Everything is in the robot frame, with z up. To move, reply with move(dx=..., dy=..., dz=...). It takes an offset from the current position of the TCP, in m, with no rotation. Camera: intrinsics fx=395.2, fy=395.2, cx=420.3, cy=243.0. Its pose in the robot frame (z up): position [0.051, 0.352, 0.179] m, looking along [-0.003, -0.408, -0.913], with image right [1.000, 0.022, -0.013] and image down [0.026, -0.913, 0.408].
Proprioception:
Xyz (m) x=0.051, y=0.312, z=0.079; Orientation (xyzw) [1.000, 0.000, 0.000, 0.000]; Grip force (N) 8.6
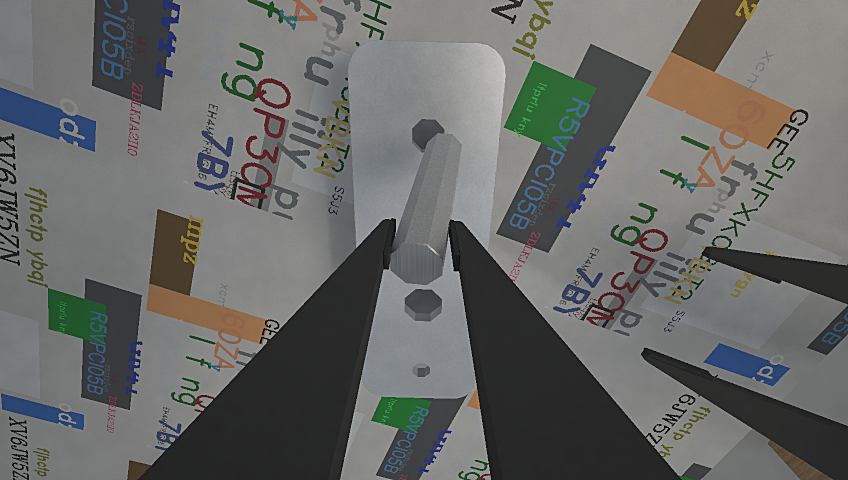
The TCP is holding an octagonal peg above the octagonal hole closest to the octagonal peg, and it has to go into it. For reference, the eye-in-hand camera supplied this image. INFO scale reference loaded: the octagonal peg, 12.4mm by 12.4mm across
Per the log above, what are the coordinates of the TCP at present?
x=0.051, y=0.312, z=0.079
